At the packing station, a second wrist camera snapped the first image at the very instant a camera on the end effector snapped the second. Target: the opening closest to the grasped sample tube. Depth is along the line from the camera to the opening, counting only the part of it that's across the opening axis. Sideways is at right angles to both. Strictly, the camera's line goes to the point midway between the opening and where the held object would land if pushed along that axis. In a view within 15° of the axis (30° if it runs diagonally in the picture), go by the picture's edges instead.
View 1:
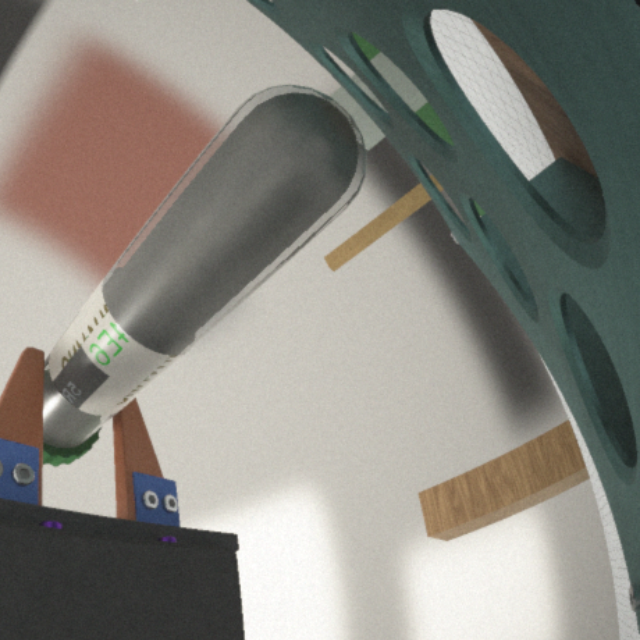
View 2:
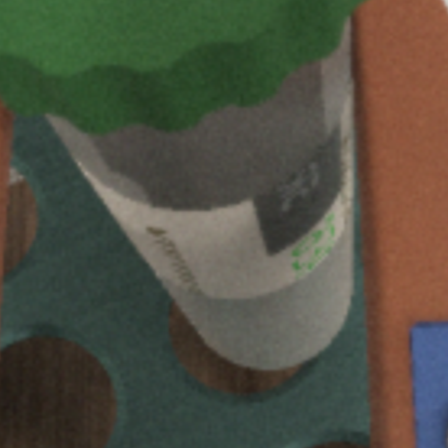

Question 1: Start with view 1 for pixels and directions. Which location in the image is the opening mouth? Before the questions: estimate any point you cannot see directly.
(397, 93)

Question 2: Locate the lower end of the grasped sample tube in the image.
(341, 106)

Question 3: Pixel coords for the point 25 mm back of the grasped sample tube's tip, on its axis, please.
(254, 197)

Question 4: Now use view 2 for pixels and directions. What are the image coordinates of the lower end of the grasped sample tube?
(274, 305)

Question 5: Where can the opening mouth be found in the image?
(242, 319)

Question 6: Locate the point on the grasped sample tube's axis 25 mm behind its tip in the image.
(262, 268)

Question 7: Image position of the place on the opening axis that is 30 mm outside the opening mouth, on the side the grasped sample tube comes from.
(239, 279)

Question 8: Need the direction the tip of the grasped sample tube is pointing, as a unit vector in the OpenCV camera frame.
[0.14, 0.49, 0.86]

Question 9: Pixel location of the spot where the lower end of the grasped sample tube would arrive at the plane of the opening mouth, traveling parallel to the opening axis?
(273, 318)

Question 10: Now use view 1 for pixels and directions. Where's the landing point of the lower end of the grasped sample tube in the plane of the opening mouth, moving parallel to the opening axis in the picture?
(382, 71)

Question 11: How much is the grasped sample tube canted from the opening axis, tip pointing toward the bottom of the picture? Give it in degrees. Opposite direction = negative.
-3.9

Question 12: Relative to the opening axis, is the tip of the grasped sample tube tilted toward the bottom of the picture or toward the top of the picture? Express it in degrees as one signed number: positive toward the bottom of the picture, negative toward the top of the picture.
-3.9

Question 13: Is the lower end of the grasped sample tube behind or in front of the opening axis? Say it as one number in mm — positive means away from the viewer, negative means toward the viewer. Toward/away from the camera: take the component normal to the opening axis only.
-3.2

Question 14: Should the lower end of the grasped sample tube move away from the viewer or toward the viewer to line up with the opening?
Away

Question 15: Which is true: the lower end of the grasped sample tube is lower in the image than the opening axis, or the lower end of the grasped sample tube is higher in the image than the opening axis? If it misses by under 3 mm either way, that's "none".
Higher

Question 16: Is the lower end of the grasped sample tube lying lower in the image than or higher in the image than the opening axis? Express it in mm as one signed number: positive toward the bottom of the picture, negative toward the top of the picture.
-4.5

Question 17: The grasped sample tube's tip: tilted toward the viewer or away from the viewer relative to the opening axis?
Toward

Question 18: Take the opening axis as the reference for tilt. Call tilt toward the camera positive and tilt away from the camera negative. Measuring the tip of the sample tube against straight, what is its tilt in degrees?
+3.0°

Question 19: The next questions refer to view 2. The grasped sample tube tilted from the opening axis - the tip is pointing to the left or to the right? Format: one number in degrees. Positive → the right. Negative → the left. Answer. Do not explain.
4.9
